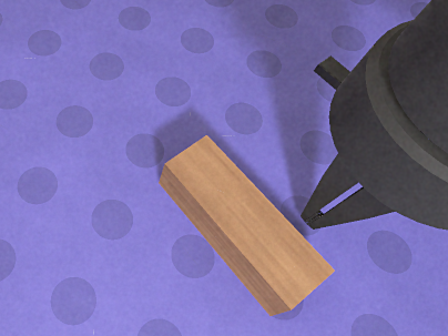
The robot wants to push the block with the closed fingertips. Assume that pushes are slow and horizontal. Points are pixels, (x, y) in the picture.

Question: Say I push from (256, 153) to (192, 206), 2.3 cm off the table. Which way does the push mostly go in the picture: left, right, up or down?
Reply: left

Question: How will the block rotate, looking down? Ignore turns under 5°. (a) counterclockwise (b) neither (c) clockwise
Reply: a
